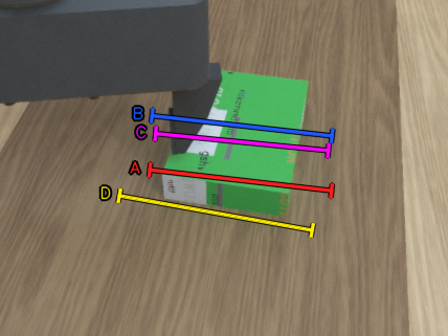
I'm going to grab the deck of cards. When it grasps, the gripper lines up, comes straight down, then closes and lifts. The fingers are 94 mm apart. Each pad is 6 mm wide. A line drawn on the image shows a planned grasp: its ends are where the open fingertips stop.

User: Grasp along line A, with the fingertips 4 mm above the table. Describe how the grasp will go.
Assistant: It's held firmly, and lifts cleanly.
